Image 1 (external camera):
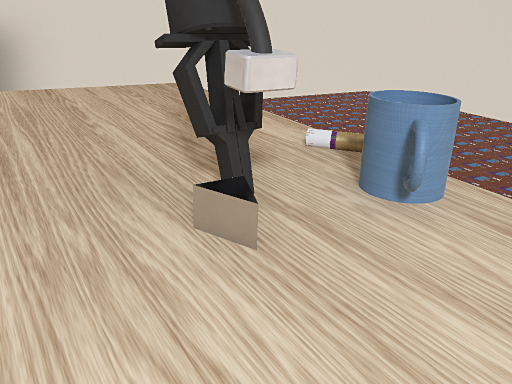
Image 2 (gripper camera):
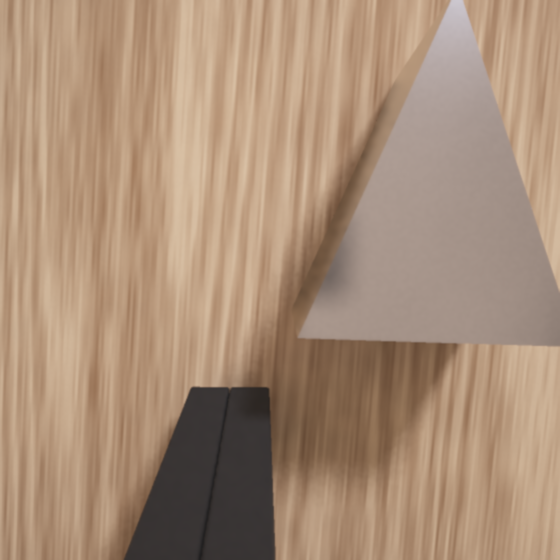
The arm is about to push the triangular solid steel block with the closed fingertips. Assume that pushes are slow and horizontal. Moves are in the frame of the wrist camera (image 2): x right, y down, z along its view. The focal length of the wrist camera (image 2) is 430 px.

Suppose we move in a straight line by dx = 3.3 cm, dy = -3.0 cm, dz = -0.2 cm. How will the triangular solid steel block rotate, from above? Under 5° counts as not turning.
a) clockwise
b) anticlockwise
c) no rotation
c

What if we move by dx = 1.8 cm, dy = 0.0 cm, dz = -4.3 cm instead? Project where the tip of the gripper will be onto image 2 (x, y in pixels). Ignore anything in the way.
[346, 557]

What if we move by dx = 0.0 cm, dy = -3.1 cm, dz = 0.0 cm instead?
[231, 285]
